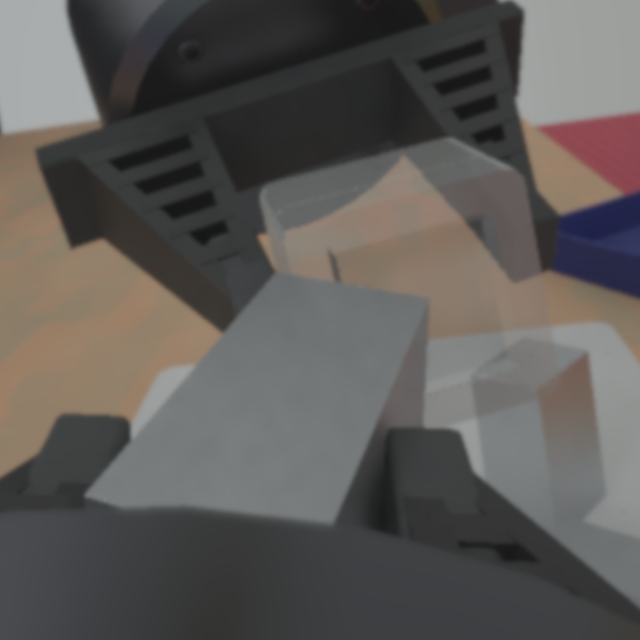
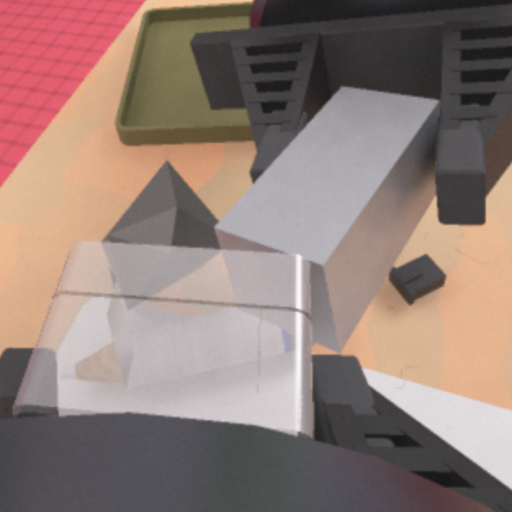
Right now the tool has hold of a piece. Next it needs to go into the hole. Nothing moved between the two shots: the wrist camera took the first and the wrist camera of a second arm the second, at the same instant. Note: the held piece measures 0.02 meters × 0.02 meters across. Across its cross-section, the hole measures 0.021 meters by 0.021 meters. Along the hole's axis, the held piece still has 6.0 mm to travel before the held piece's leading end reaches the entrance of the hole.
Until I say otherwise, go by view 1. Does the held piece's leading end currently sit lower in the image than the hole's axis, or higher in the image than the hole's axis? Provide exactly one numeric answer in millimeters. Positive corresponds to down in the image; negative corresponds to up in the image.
2.6
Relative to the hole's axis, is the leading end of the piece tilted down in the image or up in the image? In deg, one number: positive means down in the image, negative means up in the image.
-5
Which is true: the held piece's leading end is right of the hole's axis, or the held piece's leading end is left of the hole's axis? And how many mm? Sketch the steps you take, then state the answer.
Leading end at (348, 355), hole at (427, 313)
Gap along the axis ≈ 6.0 mm
Pushed straight in, it lands at (338, 336)
Its miss has a component of 89.1 px left
Scale that way ≈ 7.13 px/mm
Offset = 89.1 / 7.13 = 12.5 mm
=> Left, 12.5 mm
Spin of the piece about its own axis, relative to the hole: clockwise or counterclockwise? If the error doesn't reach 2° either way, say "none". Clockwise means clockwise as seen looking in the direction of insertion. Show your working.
Across its leading end, its midline runs from (276, 341) to (426, 371)
Matched to the hole, that would run from (277, 357) to (424, 353)
So it's rolled about 14° clockwise
=> Clockwise
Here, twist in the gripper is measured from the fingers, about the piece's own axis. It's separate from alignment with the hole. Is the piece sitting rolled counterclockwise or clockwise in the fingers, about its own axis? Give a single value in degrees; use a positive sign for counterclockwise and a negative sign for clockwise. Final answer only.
1
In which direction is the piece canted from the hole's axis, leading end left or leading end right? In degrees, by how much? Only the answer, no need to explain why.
Right, 29°
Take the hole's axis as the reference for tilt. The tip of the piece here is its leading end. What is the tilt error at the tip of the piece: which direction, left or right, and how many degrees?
Right, 29°
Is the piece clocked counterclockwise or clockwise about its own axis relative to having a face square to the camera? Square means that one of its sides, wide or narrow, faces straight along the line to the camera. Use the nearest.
Counterclockwise
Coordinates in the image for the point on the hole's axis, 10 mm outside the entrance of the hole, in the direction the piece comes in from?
(453, 343)
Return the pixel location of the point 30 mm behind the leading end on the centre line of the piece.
(264, 509)
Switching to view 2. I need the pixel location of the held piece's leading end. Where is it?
(276, 290)
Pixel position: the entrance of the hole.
(193, 317)
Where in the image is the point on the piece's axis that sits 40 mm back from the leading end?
(381, 148)
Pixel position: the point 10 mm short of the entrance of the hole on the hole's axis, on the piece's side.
(200, 265)
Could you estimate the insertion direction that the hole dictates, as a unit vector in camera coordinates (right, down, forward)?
[-0.11, 0.64, -0.76]
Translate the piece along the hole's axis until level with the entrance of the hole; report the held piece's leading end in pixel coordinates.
(275, 323)
